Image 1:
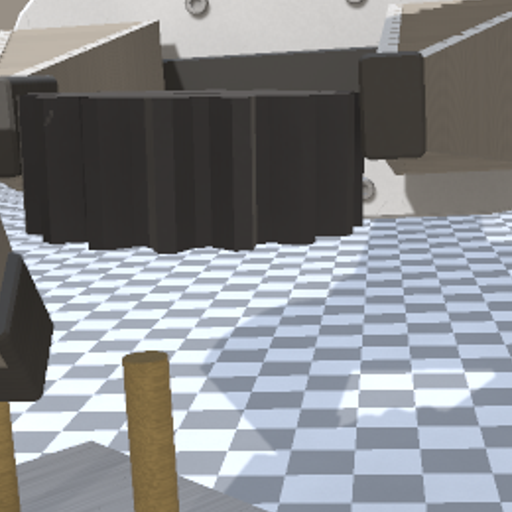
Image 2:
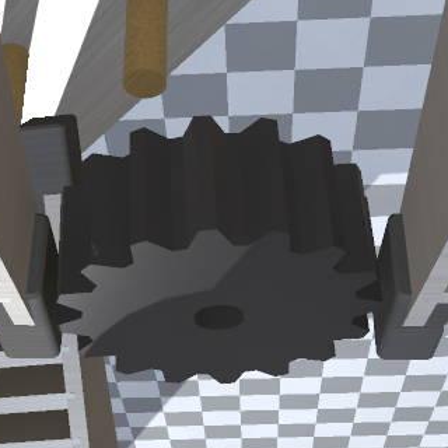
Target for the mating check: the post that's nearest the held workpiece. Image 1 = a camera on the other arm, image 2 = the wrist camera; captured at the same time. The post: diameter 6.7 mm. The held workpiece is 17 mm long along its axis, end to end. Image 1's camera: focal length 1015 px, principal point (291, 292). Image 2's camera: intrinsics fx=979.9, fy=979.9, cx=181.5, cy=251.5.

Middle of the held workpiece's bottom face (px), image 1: (196, 224)
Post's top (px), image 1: (145, 356)
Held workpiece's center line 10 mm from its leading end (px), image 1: (194, 149)
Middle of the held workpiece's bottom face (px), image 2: (213, 212)
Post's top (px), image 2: (144, 84)
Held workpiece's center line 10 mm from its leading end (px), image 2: (216, 271)
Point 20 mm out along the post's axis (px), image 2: (141, 191)
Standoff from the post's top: 20.1 mm
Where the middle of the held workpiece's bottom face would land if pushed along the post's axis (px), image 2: (211, 106)
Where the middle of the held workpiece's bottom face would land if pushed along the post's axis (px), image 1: (206, 367)

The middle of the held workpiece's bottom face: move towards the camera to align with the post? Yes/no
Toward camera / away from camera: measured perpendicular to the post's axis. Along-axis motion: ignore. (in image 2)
Yes

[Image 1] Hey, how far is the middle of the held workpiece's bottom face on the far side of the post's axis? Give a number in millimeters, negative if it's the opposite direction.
-8.0

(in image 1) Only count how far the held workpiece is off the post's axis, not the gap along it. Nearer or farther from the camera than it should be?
nearer
